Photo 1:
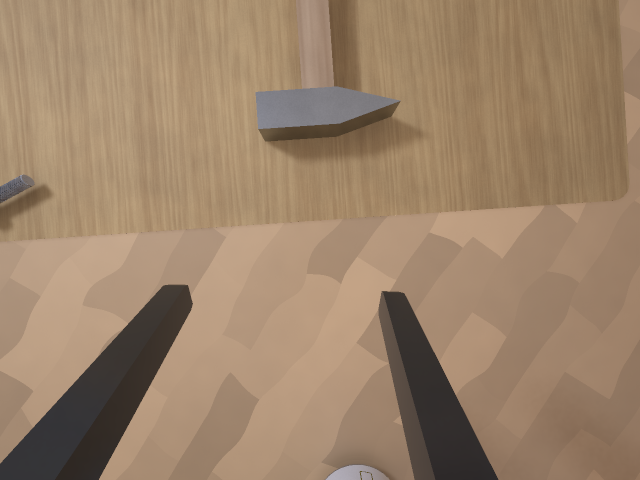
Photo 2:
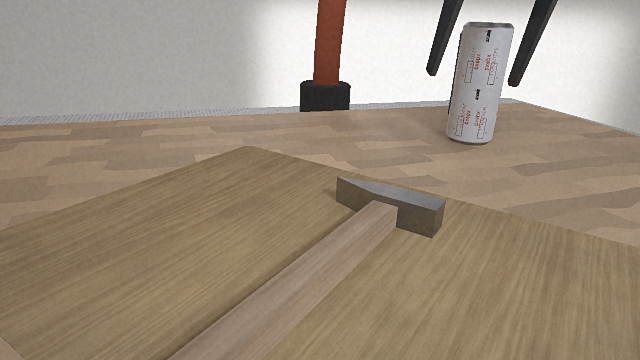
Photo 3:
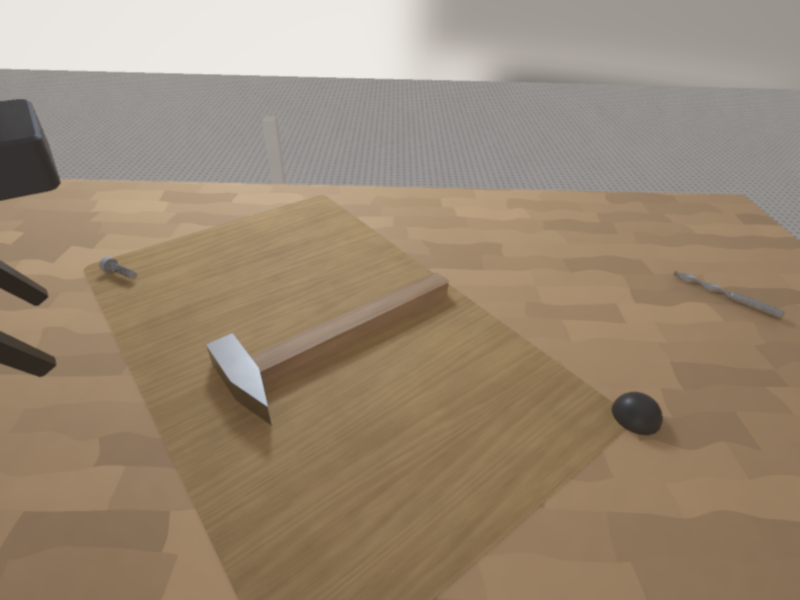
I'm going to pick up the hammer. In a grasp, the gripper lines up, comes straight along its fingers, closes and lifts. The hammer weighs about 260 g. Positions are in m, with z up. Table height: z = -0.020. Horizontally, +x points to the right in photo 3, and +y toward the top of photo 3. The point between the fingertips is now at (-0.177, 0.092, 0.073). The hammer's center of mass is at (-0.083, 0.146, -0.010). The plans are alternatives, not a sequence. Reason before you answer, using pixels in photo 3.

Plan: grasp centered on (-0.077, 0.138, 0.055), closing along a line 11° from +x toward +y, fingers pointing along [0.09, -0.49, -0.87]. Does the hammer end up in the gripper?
Open fingertips: (199, 312) and (294, 302)
Their height above the table: 0.075 m
Way in: clear.
Between the pads: nothing. They close 0.060 m short of it.
Answer: No

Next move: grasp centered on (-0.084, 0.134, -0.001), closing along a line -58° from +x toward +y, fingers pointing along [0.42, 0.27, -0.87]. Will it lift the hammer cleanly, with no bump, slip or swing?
Open fingertips: (237, 345) and (265, 398)
Their height above the table: 0.019 m
Way in: a finger hits the hammer at (229, 345).
Answer: No.

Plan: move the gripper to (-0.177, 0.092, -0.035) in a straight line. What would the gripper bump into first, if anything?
Path of the gripper's tip: (46, 330) to (111, 444)
Height above the table: 0.093 m to -0.015 m
After 0.092 m, a finger hits the table at (105, 474).
Answer: The table
